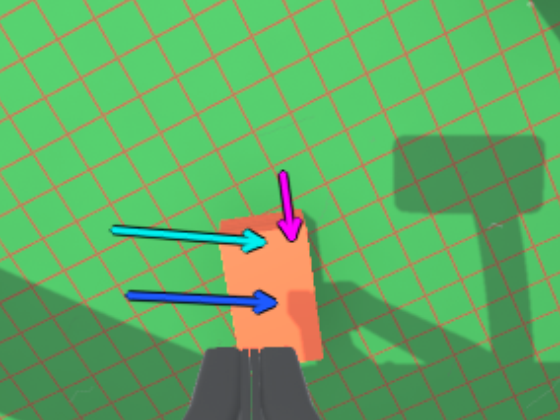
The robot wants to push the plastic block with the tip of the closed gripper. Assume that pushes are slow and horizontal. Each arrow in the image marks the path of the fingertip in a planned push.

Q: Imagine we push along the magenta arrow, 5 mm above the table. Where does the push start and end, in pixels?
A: From (282, 174) to (291, 237)

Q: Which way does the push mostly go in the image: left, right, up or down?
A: down

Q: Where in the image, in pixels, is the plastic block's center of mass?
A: (271, 289)

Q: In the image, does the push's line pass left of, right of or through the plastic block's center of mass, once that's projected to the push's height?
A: Right of it

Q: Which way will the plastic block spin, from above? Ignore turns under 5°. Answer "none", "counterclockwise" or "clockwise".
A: clockwise
